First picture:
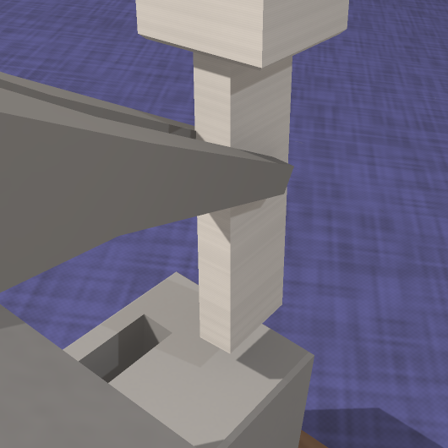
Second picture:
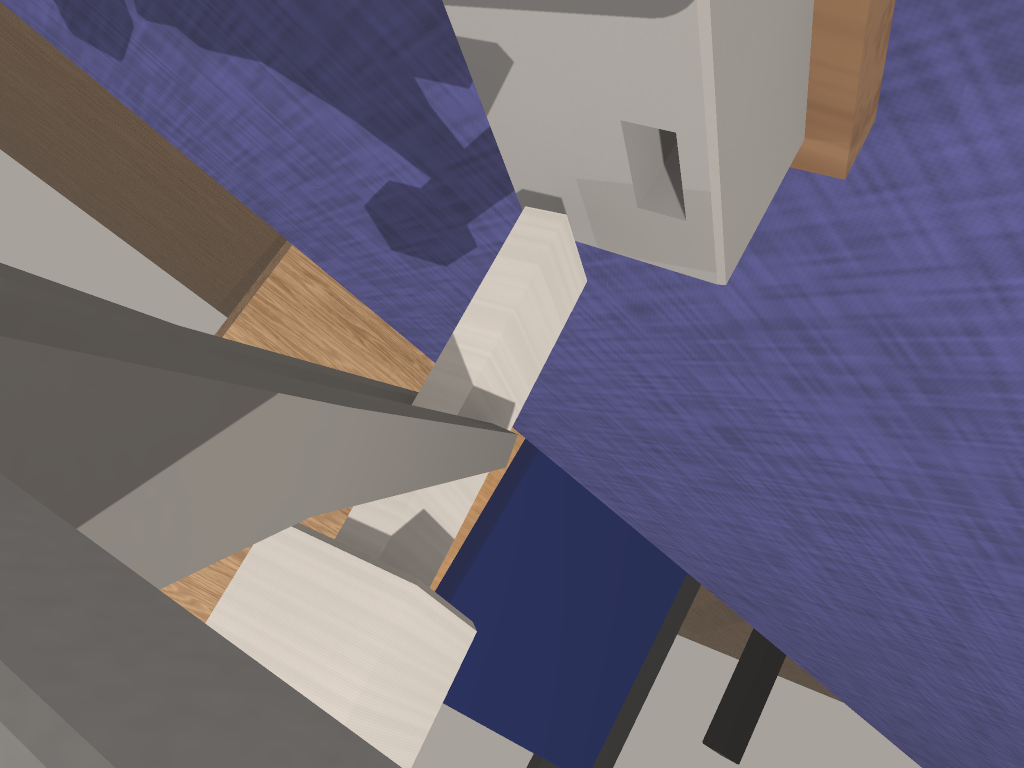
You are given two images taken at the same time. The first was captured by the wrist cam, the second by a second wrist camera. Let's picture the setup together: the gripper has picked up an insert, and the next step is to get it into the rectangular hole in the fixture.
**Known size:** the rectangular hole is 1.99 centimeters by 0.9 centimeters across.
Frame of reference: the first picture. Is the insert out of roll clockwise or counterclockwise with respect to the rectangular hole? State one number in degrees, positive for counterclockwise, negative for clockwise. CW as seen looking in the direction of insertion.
+0.9
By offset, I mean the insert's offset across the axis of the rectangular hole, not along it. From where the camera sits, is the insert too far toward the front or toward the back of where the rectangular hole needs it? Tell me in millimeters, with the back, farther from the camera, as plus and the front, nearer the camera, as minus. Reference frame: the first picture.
+1.4 mm
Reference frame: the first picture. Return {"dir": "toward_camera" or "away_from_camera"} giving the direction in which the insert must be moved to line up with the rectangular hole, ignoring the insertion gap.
{"dir": "toward_camera"}
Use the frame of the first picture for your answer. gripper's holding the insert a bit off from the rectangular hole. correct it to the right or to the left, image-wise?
to the left
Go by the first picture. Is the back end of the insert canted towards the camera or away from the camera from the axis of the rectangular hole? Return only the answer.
Away
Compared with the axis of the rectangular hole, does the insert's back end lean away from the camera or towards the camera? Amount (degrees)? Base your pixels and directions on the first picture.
Away, 2.1°
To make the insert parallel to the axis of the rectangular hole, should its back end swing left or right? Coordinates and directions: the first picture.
Right
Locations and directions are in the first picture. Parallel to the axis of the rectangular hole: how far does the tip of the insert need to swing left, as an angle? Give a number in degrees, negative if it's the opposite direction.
+4.2
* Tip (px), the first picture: (242, 320)
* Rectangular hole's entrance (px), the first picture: (125, 347)
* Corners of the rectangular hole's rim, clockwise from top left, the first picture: (74, 363), (144, 314), (172, 332), (104, 386)
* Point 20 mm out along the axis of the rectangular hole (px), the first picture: (125, 276)
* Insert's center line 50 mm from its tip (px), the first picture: (244, 114)
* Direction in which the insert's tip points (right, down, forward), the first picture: [-0.04, 0.90, 0.42]
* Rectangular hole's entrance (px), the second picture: (655, 173)
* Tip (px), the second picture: (557, 245)
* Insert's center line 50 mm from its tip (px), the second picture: (428, 483)
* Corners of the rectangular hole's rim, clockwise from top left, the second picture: (620, 120), (676, 132), (686, 221), (637, 207)
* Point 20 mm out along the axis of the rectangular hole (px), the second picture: (595, 271)
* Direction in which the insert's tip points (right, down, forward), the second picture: [0.44, -0.83, 0.35]
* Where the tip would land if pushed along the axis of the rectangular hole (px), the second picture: (576, 215)
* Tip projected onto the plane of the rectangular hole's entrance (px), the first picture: (239, 344)
